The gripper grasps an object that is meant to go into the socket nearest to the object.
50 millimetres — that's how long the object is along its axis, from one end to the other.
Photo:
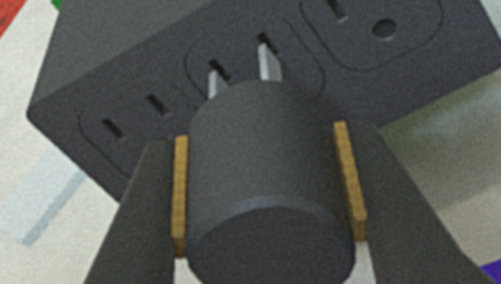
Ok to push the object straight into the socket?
Yes. It's lined up and straight, so guide it straight in.
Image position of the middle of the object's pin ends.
(257, 83)
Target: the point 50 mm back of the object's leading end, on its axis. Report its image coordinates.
(272, 263)
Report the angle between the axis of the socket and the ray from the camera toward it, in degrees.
37°
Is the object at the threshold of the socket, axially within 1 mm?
No
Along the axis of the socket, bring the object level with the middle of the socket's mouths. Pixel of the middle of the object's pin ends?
(256, 73)
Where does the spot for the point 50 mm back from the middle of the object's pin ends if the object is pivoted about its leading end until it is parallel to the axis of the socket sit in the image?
(271, 263)
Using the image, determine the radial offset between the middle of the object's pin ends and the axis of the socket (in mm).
0.1 mm
